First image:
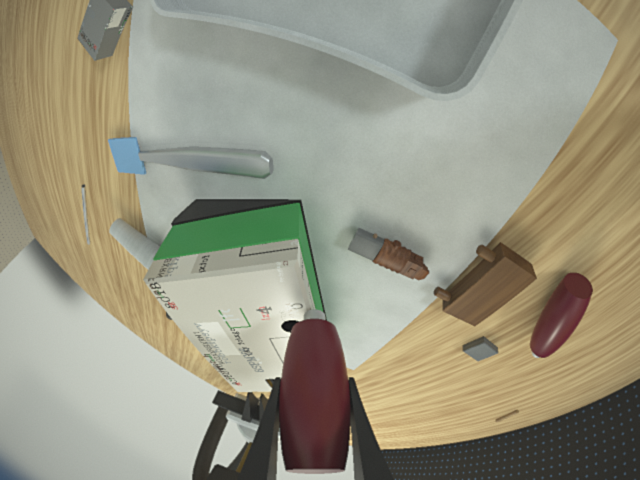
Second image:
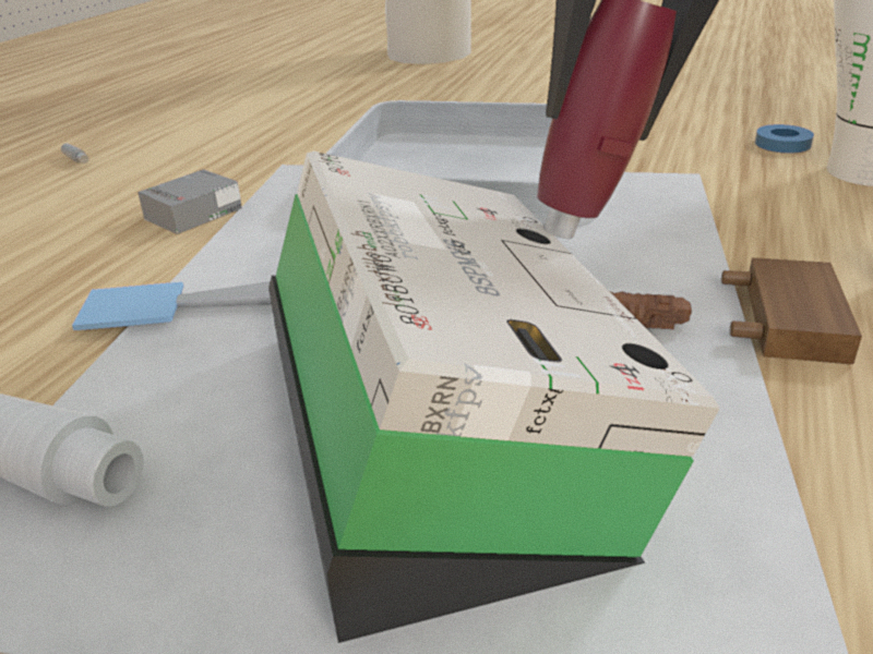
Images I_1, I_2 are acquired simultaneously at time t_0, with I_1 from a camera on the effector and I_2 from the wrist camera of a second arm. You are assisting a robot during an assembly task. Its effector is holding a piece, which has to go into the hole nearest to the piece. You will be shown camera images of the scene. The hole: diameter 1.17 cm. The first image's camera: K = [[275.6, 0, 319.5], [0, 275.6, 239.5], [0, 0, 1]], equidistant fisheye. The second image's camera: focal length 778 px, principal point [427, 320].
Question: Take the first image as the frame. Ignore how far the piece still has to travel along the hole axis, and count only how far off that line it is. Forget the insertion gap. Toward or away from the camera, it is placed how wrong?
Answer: Too much toward the camera
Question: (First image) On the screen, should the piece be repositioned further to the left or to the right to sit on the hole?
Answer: It should be repositioned further to the left.
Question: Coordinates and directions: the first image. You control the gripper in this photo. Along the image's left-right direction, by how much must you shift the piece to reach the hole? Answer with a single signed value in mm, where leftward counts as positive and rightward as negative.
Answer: +11.5 mm
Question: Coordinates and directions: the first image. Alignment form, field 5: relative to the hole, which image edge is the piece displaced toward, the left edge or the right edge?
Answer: Right edge
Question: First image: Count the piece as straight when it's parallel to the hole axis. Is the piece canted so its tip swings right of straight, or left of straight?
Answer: Right
